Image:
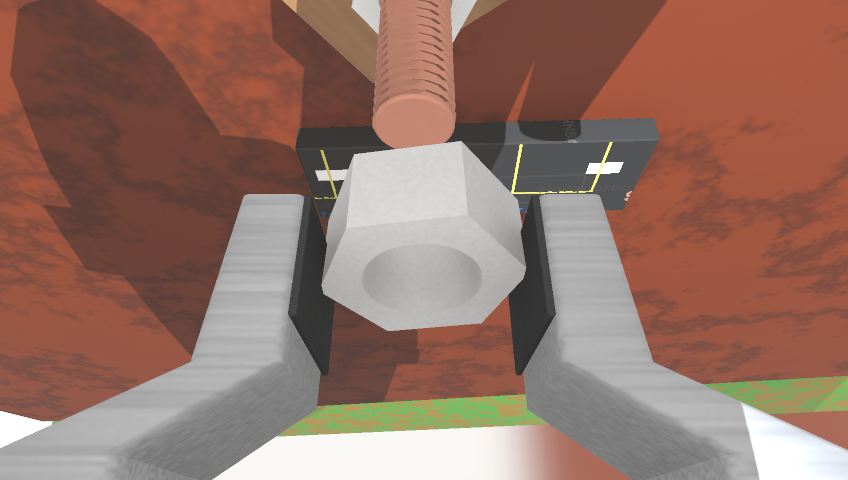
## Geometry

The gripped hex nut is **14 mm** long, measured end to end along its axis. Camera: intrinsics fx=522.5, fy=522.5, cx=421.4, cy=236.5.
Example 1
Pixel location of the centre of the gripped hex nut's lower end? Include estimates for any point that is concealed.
(421, 209)
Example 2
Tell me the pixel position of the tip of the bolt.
(414, 127)
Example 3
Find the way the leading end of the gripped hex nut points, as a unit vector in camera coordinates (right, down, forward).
[-0.01, -0.77, 0.64]
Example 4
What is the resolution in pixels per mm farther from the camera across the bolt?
3.7
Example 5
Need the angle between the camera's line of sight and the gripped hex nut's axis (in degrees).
47°
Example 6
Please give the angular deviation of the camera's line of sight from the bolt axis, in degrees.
47°
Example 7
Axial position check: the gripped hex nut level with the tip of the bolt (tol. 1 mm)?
no
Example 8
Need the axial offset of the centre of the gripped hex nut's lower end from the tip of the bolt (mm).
22.8 mm
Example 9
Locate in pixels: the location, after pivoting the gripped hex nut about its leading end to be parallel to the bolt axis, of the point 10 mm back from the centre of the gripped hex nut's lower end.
(421, 266)
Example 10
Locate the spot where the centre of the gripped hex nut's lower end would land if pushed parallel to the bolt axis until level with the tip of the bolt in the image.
(421, 102)
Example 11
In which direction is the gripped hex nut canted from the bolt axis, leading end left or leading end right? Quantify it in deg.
left, 1°
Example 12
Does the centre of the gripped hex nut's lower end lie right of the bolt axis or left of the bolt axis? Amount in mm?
right, 1.3 mm
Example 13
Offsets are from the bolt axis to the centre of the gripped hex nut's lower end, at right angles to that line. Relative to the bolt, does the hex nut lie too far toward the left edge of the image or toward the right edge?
It lies too far toward the right edge.
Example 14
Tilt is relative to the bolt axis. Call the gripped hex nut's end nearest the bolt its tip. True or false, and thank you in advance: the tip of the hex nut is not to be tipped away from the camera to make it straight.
True
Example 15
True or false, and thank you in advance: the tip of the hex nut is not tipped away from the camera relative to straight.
False
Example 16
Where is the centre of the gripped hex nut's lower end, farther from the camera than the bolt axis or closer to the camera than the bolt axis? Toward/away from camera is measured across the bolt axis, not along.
closer
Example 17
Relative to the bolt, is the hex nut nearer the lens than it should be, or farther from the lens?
Nearer
